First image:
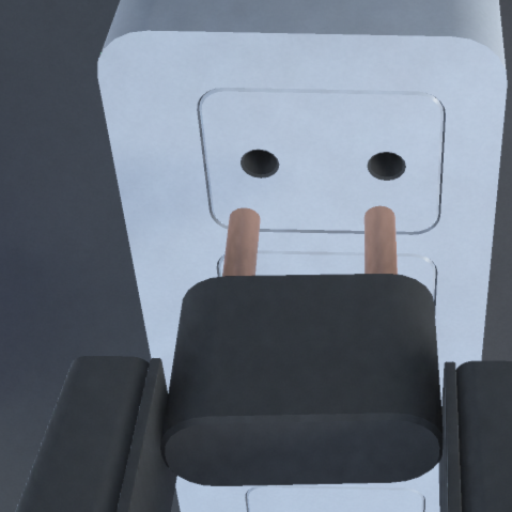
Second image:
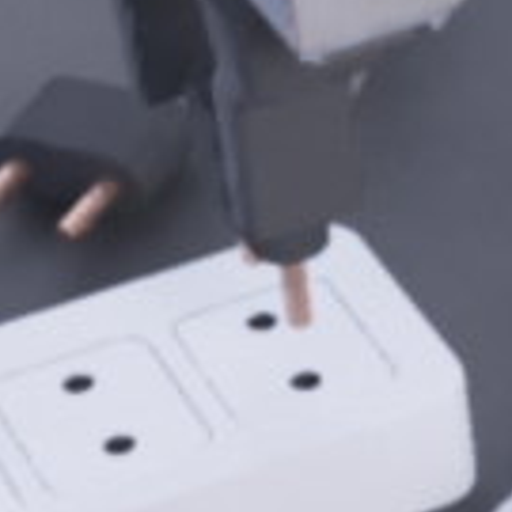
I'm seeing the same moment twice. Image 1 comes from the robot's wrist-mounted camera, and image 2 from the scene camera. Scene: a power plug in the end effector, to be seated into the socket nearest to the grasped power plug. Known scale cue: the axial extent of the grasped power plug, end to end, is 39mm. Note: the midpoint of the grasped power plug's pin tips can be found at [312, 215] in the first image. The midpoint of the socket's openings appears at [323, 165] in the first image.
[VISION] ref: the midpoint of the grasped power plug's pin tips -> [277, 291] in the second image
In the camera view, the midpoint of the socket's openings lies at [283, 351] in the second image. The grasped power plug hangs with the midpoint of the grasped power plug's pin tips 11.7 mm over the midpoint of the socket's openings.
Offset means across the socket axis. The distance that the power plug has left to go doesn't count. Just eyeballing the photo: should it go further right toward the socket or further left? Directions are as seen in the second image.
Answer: It should go further left.
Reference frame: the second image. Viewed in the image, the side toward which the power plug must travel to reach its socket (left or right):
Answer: Left
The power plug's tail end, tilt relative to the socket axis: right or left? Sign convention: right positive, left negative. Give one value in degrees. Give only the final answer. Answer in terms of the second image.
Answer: 1
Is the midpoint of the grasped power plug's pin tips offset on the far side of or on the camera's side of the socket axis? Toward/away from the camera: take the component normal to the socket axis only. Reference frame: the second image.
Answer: far side
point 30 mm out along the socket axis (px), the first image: [308, 320]
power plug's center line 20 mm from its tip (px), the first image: [308, 325]
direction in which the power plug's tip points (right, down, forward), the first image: [-0.03, -0.63, 0.78]
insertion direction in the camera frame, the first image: [0.01, -0.63, 0.78]
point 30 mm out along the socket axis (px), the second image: [259, 204]
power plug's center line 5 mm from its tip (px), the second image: [273, 267]
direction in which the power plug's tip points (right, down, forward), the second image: [-0.01, 0.69, 0.72]
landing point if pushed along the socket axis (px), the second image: [286, 347]
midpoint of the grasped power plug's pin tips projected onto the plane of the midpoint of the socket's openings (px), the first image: [318, 160]
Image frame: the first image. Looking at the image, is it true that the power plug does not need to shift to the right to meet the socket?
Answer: No
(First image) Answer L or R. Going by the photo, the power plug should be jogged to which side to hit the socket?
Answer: R
